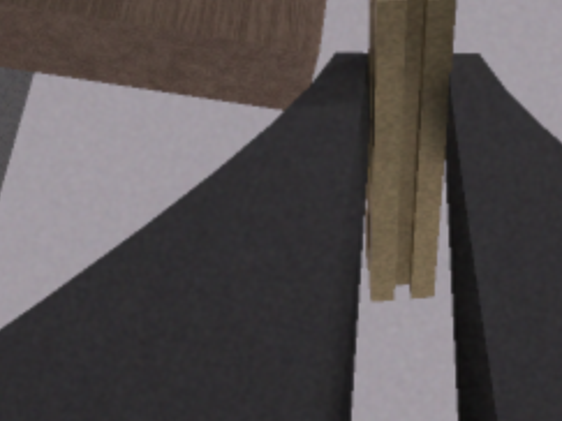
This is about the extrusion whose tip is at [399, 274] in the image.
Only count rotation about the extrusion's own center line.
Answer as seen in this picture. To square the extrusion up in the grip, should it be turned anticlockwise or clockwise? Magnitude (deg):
clockwise, 7 degrees

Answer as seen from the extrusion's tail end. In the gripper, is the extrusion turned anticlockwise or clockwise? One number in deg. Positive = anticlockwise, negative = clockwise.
+7

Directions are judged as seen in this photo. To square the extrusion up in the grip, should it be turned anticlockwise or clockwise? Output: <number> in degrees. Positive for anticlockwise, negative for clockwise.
-7
